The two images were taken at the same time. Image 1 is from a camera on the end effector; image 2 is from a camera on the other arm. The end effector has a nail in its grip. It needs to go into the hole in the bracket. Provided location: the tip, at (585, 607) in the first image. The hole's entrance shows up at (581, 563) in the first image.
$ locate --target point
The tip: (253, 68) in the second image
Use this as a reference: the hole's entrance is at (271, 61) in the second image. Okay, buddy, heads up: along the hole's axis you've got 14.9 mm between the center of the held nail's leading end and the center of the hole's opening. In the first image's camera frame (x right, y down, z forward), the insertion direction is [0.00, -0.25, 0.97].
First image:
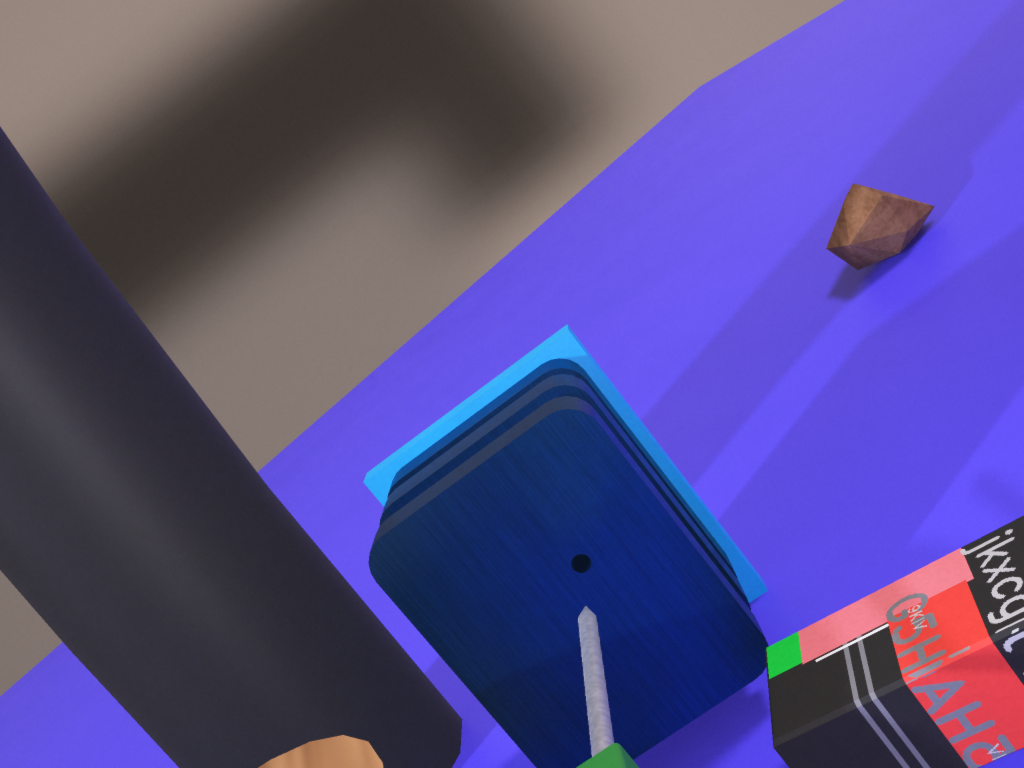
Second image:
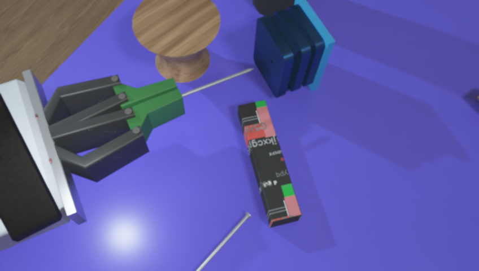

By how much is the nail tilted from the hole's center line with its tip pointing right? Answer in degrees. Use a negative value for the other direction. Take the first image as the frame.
0
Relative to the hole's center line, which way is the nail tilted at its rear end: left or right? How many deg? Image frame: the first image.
0°
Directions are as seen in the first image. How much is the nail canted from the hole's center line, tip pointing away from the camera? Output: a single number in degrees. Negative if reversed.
1
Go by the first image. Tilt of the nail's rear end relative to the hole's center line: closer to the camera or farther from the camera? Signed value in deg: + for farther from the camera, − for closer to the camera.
-1
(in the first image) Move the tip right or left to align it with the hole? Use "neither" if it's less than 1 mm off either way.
neither
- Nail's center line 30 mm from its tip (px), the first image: (599, 722)
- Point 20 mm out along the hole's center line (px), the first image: (589, 624)
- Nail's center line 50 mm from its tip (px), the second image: (190, 92)
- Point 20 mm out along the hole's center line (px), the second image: (247, 71)
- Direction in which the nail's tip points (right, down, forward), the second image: [0.90, -0.37, 0.23]
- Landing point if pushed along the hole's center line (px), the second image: (271, 61)
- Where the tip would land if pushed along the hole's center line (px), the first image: (579, 563)
